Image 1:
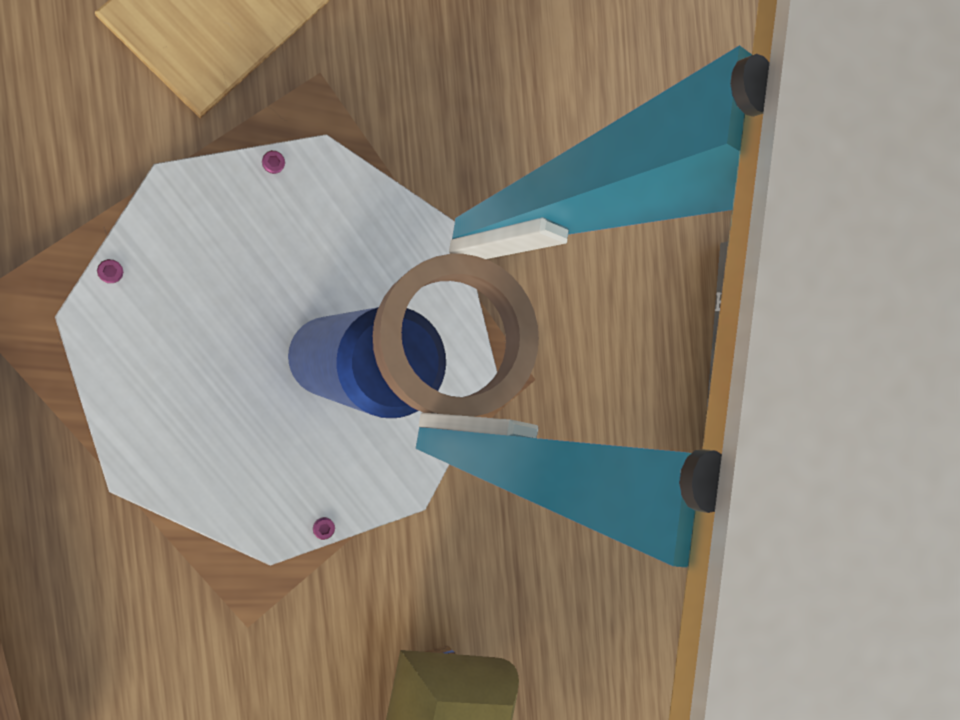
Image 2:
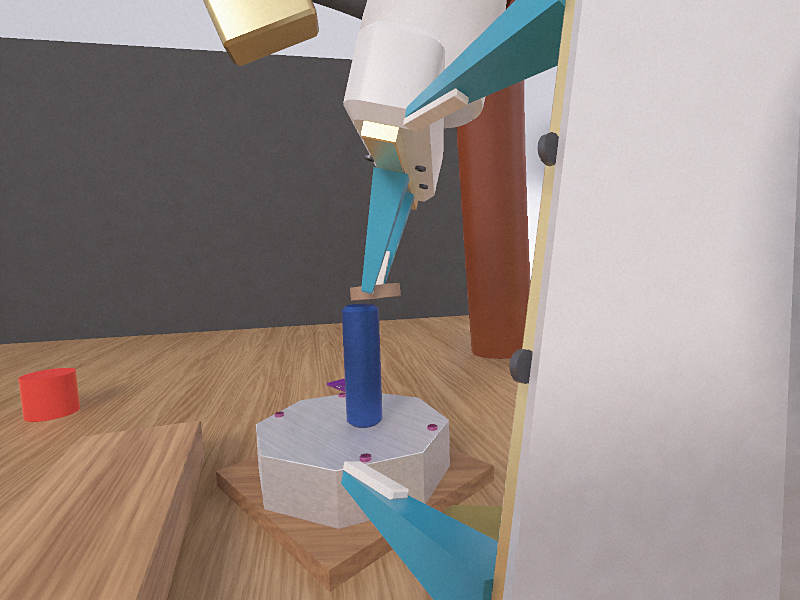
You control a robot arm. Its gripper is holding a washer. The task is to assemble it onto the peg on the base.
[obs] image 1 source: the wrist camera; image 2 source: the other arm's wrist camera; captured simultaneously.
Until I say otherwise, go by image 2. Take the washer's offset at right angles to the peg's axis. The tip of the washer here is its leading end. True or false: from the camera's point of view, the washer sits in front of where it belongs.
False

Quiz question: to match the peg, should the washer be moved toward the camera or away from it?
Toward it

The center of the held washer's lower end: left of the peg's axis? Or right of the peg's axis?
right

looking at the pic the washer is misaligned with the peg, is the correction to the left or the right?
to the left

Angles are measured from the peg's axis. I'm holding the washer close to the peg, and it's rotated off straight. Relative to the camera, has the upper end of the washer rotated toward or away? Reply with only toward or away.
away

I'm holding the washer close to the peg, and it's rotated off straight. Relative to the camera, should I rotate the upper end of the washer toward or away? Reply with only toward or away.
toward
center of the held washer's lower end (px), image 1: (450, 339)
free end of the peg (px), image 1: (396, 362)
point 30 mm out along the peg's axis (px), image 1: (461, 368)
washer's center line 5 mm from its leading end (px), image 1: (459, 335)
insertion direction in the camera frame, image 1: [-0.36, -0.02, 0.93]
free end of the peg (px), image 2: (360, 305)
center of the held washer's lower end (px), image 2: (376, 298)
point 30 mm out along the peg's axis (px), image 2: (357, 243)
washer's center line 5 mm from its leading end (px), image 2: (375, 288)
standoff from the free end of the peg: 0.27 cm
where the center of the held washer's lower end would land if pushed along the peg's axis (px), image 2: (376, 303)
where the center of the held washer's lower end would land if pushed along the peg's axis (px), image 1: (444, 339)

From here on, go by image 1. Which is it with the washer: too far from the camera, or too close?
Too far from the camera, 8.0 mm.

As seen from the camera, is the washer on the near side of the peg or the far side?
far
